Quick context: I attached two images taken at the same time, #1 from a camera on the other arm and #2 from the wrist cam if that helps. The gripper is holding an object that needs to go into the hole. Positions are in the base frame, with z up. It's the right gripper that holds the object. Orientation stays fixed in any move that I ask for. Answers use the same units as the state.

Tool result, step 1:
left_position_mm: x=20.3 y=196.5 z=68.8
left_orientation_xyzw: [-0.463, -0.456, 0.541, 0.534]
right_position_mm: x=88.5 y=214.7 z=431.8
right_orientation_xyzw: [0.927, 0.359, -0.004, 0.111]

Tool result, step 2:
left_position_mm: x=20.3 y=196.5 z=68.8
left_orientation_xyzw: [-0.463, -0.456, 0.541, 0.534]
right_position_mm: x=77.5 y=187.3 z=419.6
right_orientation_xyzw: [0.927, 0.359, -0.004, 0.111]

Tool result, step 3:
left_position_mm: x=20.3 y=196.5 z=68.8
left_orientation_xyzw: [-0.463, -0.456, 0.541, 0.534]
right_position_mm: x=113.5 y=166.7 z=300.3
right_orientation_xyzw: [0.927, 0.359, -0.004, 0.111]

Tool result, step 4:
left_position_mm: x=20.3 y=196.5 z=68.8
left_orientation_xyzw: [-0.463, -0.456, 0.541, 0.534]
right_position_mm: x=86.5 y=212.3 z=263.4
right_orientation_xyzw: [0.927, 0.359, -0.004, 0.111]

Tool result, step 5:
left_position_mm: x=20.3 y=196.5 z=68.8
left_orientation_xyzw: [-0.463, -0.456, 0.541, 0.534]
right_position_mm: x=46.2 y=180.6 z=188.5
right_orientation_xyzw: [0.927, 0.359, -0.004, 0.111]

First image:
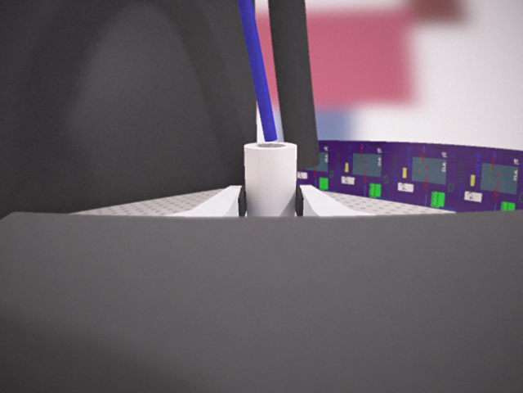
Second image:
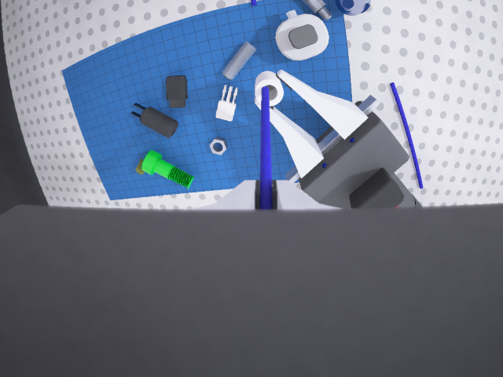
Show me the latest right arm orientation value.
[0.927, 0.359, -0.004, 0.111]
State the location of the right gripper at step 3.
x=113.5 y=166.7 z=300.3
